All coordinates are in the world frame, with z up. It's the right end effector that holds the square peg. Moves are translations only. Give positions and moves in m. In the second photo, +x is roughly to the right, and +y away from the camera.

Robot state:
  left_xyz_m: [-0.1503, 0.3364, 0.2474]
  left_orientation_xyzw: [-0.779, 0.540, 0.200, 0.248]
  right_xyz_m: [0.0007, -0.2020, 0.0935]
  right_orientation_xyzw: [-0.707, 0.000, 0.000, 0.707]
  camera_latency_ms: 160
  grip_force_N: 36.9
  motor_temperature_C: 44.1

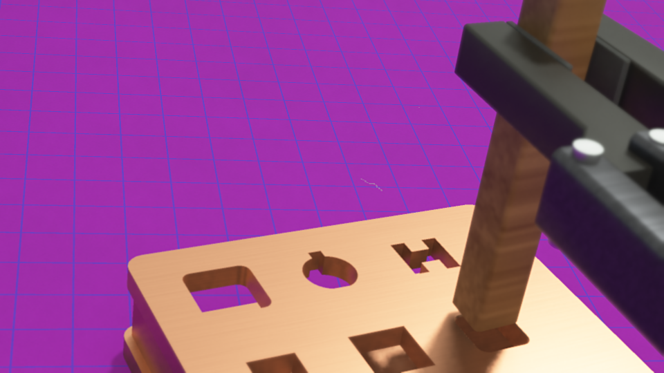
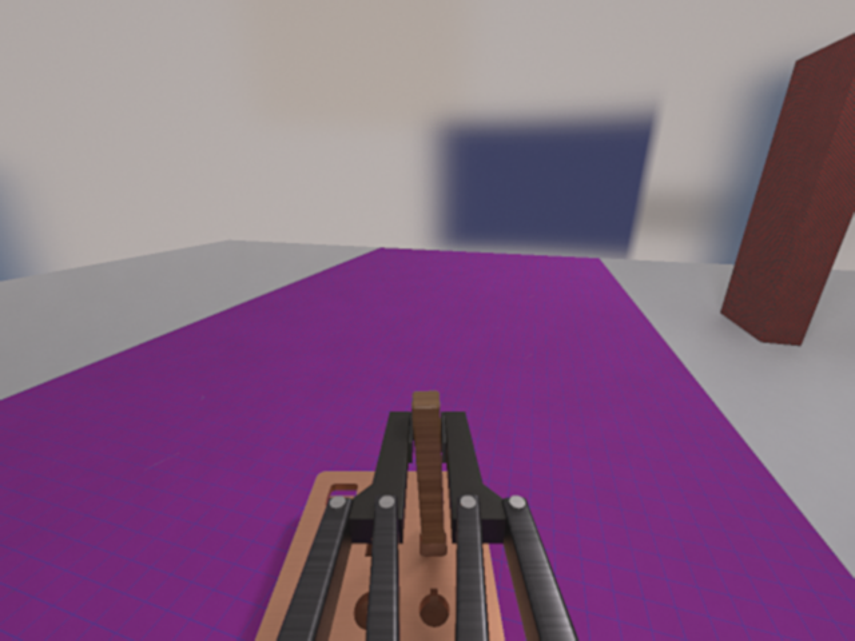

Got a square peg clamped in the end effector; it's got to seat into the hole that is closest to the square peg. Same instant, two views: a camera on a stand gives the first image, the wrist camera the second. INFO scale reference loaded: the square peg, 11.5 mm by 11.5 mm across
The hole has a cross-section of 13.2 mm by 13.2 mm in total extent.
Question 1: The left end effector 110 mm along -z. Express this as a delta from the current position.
[0.0000, 0.0000, -0.1100]
